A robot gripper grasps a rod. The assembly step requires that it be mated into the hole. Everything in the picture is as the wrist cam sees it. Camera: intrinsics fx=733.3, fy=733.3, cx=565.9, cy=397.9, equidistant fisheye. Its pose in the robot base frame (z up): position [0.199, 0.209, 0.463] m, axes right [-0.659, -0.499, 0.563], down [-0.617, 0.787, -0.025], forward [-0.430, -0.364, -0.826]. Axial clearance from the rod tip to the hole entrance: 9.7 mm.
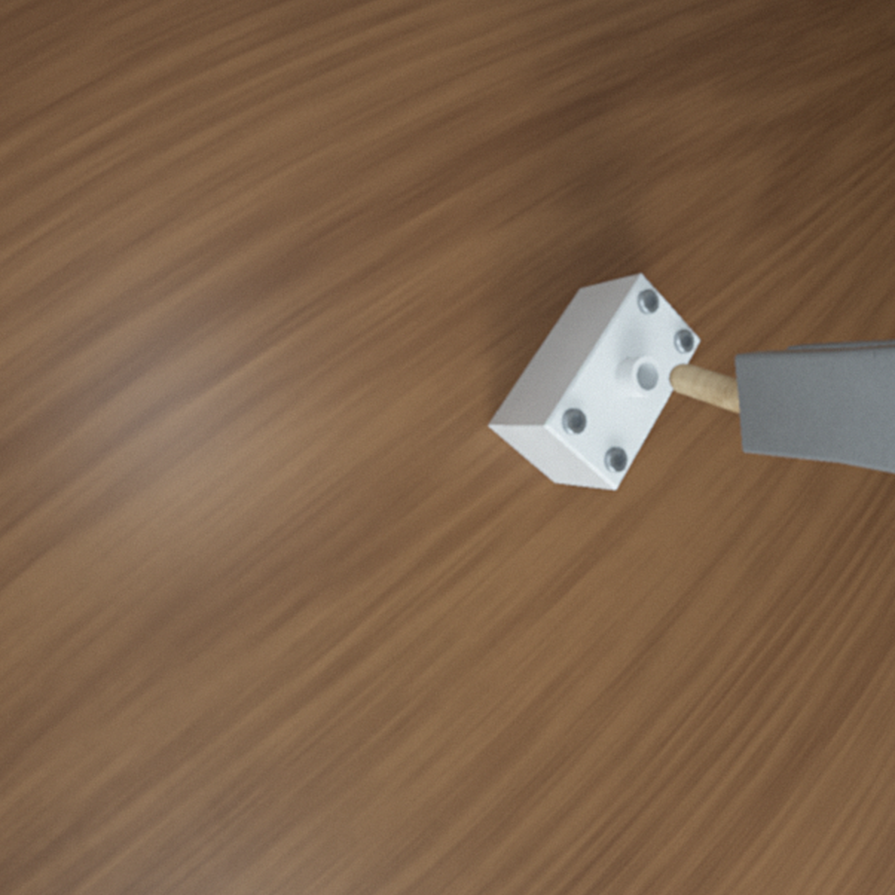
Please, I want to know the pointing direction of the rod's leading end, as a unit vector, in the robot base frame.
[0.36, -0.10, -0.93]
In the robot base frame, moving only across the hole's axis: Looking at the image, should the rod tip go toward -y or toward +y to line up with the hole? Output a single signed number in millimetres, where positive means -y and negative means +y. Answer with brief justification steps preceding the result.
Move toward the bottom of the picture ≈ 0.0 mm, along [-0.68, 0.74, 0.00]
Move further from the camera ≈ 0.7 mm, along [-0.74, -0.68, 0.00]
y: 0.0 × 0.74 + 0.7 × -0.68 = -0.5 mm
So: 0.5
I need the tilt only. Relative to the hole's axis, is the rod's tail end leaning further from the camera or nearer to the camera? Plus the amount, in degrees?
further, 12°
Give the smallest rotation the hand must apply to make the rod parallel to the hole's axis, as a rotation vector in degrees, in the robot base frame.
[6, 21, 0]
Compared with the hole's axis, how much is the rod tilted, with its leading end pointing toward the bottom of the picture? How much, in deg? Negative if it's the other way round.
-19
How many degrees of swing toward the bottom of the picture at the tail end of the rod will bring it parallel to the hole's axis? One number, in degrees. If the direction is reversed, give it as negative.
-19
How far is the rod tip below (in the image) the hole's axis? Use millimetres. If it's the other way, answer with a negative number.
0.0
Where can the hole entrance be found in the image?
(647, 376)
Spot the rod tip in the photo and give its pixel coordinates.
(671, 374)
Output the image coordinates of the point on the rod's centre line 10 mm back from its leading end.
(705, 385)
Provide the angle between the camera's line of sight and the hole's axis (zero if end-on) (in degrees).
41°
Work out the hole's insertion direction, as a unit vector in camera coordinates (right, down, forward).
[-0.56, 0.03, 0.83]
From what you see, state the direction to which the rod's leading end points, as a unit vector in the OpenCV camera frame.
[-0.71, -0.28, 0.65]
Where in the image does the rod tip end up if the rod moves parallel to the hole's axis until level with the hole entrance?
(645, 376)
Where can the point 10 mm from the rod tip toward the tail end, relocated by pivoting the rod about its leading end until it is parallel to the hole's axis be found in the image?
(701, 372)
